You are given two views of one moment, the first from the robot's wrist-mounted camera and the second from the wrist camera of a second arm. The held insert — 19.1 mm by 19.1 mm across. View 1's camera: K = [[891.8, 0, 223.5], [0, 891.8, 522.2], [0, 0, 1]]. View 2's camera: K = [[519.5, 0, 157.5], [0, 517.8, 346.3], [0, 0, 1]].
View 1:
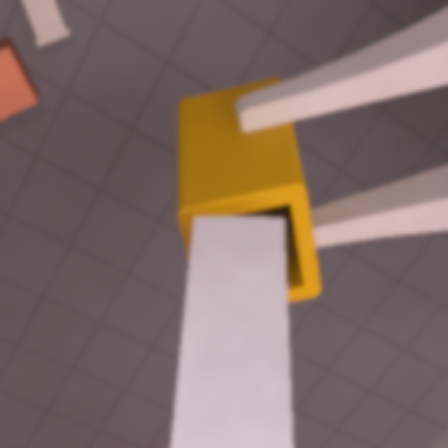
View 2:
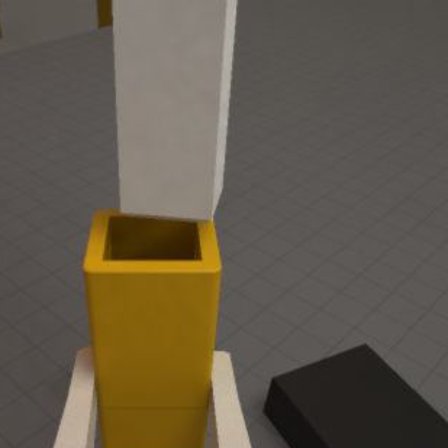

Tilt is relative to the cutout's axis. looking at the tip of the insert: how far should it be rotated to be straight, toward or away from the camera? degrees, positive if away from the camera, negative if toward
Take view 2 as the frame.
+4°
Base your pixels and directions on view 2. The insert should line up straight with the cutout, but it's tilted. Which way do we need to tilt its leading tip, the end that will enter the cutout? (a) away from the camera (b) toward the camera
a
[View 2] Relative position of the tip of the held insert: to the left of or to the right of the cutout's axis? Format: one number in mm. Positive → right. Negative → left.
4.7
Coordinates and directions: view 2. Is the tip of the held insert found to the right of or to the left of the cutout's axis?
Right
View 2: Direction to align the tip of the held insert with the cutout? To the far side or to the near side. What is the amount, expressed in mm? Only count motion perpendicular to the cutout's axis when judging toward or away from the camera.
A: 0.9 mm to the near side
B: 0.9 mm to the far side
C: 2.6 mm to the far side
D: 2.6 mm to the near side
D
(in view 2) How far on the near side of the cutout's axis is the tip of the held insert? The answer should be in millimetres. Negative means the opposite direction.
-2.6
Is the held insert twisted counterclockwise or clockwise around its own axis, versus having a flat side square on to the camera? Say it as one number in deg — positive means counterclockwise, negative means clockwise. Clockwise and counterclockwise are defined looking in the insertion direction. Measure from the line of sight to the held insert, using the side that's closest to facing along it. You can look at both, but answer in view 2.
-10
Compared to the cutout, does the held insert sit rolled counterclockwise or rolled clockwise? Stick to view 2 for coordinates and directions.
Clockwise
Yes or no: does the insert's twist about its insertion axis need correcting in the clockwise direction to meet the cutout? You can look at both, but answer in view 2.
No
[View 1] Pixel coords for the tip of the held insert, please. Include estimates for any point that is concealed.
[238, 254]
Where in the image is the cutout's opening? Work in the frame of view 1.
[252, 255]
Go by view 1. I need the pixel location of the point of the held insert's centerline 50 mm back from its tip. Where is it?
[234, 399]
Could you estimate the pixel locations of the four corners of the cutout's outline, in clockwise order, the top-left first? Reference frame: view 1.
[196, 223], [290, 203], [304, 285], [216, 303]
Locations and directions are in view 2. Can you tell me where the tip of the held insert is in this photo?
[174, 205]
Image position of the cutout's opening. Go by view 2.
[152, 237]
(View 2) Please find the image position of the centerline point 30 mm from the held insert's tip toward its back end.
[177, 50]
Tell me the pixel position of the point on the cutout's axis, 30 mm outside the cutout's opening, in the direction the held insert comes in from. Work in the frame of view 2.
[151, 93]
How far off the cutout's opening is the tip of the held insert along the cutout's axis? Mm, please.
6.5 mm
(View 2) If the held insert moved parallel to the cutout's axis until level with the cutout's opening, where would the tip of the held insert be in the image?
[173, 231]
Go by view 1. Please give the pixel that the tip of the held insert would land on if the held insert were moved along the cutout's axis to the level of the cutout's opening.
[237, 239]
